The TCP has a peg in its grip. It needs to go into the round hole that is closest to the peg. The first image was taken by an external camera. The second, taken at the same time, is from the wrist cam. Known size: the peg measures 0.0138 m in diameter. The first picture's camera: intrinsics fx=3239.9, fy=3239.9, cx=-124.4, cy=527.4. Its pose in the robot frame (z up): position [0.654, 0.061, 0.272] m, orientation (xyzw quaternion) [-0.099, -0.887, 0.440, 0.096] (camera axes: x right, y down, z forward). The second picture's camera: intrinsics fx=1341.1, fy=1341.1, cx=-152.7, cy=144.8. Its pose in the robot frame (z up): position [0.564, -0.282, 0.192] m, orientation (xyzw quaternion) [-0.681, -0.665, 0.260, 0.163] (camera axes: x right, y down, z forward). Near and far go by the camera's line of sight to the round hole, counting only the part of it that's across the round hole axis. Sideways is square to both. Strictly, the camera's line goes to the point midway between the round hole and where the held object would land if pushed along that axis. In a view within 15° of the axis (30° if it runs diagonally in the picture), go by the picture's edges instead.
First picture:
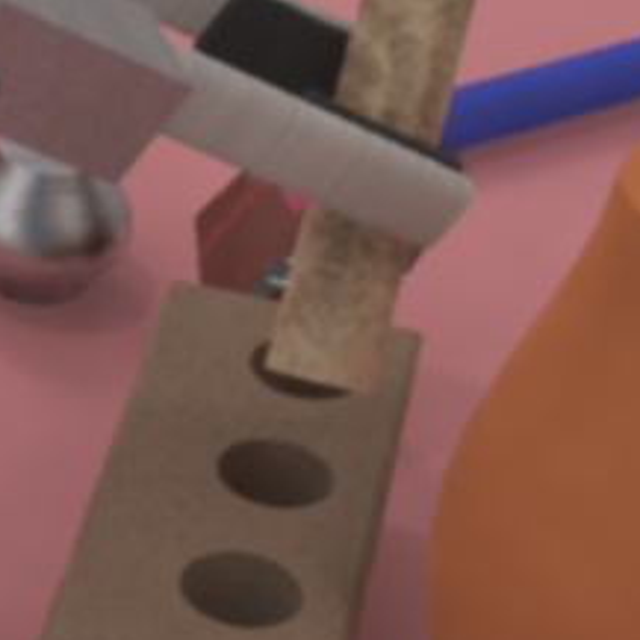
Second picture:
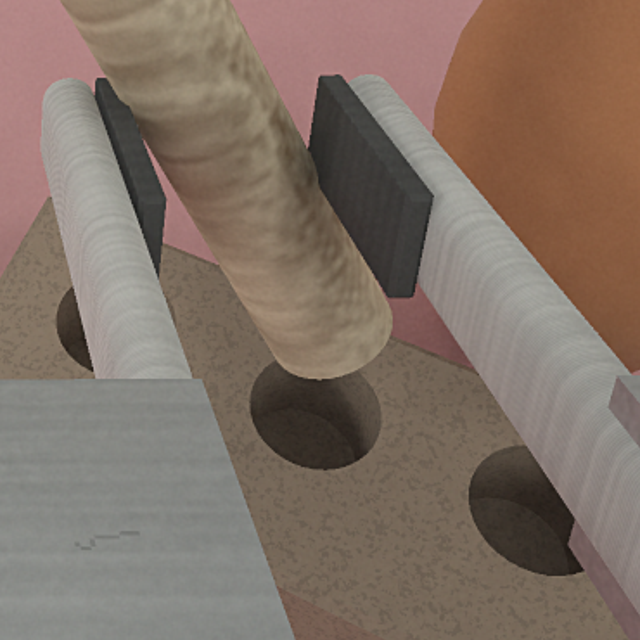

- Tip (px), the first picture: (318, 379)
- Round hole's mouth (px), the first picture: (275, 473)
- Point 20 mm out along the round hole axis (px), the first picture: (300, 343)
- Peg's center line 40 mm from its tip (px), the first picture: (399, 69)
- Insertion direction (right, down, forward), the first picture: [-0.08, 0.80, 0.59]
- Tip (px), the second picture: (330, 330)
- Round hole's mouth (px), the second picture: (314, 409)
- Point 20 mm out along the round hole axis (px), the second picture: (341, 334)
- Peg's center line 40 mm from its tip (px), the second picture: (188, 76)
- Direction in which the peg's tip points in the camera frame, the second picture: [0.53, 0.70, 0.49]
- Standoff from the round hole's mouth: 14.5 mm
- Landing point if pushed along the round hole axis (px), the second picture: (312, 383)
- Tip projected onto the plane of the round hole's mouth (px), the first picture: (300, 472)
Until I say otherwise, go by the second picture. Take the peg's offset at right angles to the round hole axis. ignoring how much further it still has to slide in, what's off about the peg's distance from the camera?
it's too far
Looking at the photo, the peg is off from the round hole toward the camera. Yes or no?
No
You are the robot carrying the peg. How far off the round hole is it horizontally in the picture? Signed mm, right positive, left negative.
-1.2 mm
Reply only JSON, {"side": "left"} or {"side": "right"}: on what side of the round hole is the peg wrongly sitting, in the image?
{"side": "left"}
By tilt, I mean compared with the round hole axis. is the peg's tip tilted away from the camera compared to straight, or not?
no
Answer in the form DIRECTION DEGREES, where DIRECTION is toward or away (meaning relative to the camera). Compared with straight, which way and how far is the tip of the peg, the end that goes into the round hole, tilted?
toward 5
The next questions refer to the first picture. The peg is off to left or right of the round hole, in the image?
Right
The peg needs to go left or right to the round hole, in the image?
Left
